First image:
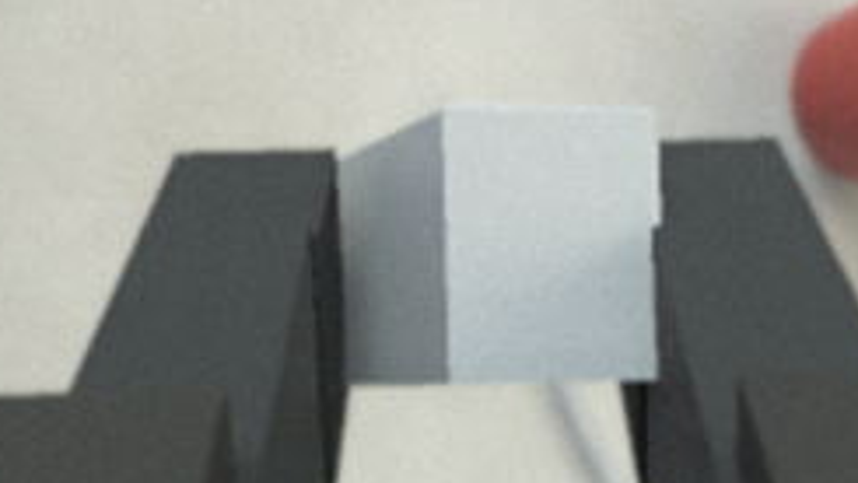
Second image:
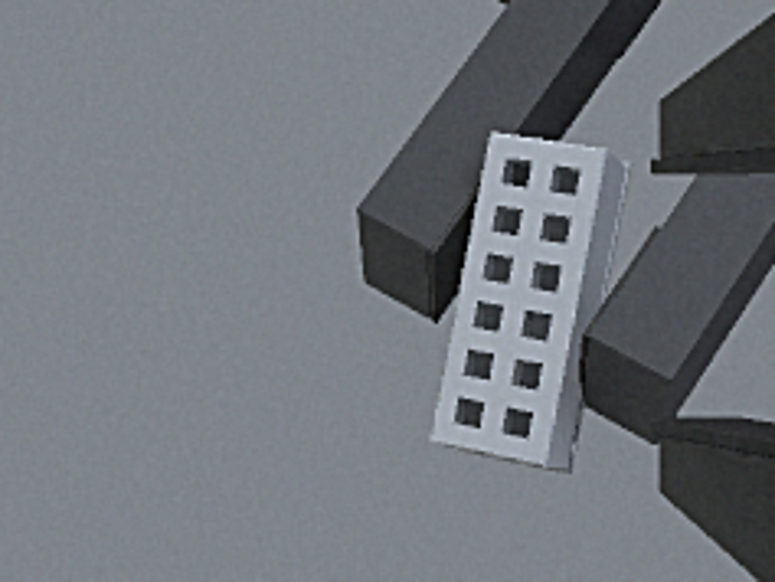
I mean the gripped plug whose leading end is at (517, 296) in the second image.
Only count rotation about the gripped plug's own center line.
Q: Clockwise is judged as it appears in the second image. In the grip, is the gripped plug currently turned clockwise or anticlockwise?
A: anticlockwise
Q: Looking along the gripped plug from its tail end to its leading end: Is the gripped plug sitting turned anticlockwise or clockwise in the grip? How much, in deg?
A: 18.0 degrees clockwise
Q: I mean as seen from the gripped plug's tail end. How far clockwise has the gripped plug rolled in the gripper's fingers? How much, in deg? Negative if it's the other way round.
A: 18.0
